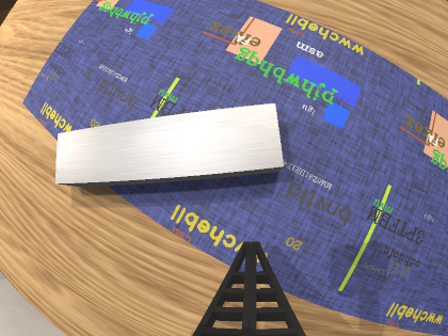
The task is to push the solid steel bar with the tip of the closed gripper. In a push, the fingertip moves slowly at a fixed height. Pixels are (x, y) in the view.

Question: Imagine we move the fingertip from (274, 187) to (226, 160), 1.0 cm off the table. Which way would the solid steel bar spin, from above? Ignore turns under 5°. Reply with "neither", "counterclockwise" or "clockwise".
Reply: counterclockwise
